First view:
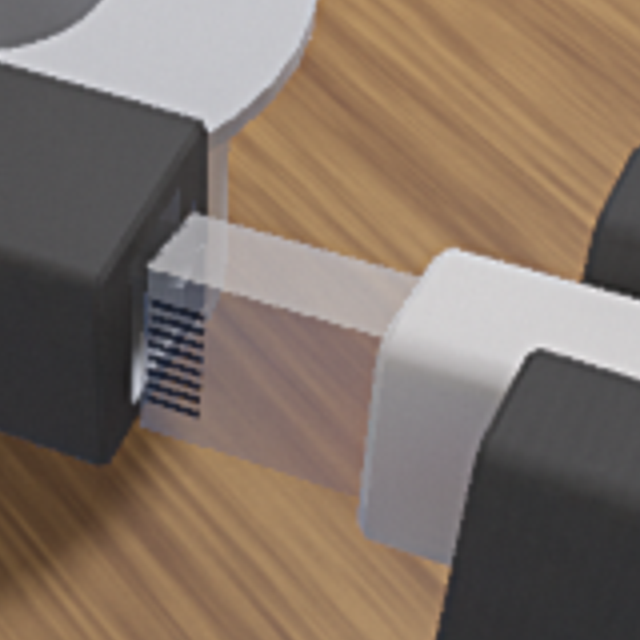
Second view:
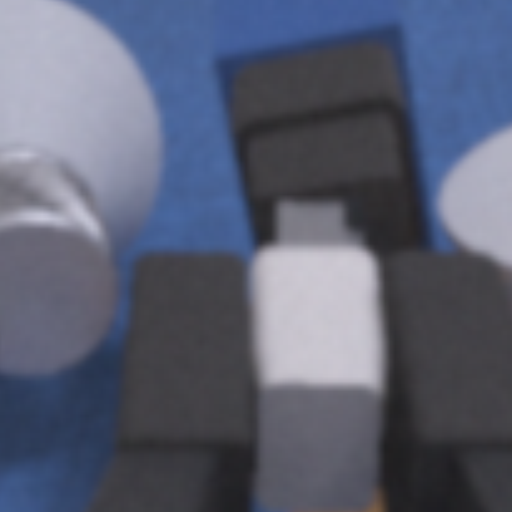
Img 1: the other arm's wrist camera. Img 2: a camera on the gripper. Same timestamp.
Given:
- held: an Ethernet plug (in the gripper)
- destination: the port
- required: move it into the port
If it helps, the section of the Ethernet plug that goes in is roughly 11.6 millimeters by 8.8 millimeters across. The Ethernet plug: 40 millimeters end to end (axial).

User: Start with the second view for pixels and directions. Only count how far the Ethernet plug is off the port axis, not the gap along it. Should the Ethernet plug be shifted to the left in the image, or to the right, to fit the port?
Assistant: It should be shifted to the right.

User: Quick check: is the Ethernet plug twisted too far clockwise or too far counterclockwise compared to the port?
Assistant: clockwise

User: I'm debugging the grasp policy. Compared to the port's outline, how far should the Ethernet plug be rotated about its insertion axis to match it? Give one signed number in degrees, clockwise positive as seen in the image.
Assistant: -11.5°

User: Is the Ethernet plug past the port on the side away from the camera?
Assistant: No

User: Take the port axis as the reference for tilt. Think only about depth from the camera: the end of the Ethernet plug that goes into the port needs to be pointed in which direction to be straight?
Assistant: Toward the camera

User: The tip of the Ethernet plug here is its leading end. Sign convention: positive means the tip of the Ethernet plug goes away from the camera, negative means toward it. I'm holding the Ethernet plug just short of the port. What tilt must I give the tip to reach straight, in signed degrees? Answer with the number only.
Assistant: -2.0

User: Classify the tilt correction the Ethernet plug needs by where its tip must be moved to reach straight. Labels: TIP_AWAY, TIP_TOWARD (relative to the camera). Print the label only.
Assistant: TIP_TOWARD
